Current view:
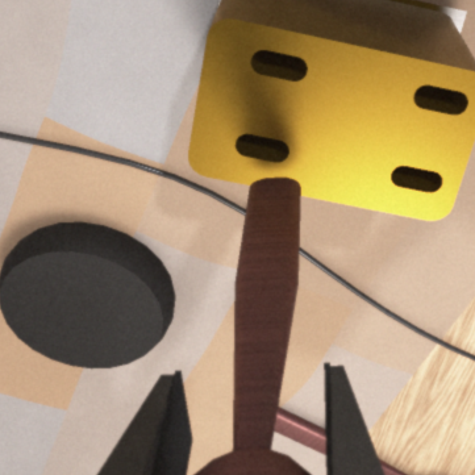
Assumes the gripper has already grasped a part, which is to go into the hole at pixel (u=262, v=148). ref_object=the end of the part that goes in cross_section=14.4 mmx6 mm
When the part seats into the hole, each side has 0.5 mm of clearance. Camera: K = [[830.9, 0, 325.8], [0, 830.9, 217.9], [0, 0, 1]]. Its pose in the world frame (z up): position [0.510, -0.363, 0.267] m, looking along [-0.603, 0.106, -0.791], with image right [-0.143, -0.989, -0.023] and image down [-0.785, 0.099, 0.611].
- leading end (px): [275, 183]
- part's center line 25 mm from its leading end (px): [271, 225]
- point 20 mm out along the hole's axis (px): [258, 178]
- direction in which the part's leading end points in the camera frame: [-0.02, -0.47, 0.88]
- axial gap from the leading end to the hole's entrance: 5.4 mm
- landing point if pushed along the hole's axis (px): [276, 174]
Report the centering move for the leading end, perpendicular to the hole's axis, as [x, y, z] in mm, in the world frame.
[8.6, 2.6, -1.3]
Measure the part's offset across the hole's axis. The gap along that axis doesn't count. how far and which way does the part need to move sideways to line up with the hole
4.8 mm left
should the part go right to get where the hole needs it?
no
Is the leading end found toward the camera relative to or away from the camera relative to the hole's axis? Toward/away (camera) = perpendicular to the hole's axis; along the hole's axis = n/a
away
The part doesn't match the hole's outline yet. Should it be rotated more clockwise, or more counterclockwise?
It should be rotated more clockwise.
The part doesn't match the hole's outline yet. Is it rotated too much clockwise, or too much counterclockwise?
It's rotated too much counterclockwise.
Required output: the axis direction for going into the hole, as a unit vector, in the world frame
[-0.16, 0.06, -0.98]
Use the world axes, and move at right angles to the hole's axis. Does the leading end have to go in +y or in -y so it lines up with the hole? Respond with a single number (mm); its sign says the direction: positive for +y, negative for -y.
2.6
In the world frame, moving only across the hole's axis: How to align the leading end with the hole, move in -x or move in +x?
+x
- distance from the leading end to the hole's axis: 9.1 mm
